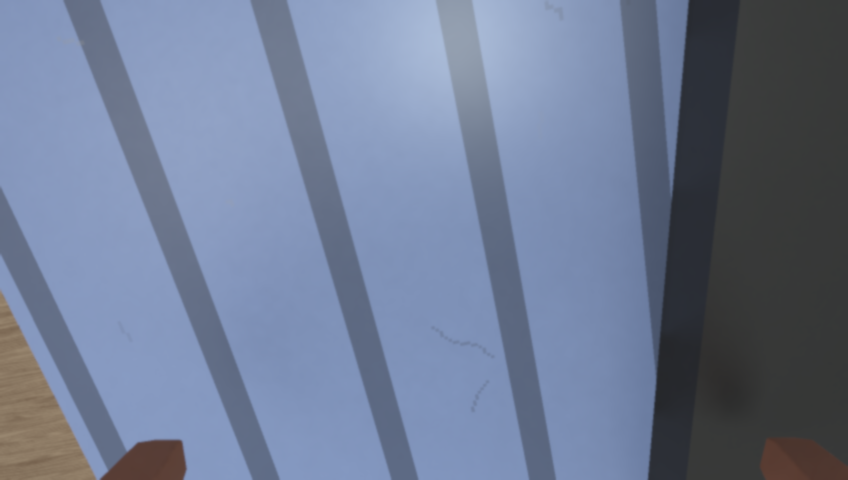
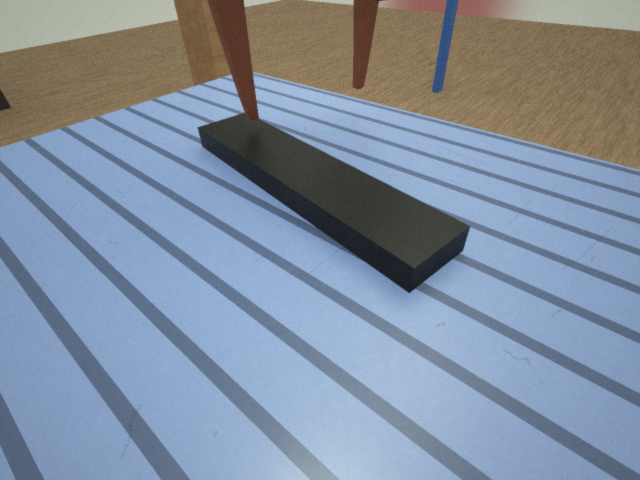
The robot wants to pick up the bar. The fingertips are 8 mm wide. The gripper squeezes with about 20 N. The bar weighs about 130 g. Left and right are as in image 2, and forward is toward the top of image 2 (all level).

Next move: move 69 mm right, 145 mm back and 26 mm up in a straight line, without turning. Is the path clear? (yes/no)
yes
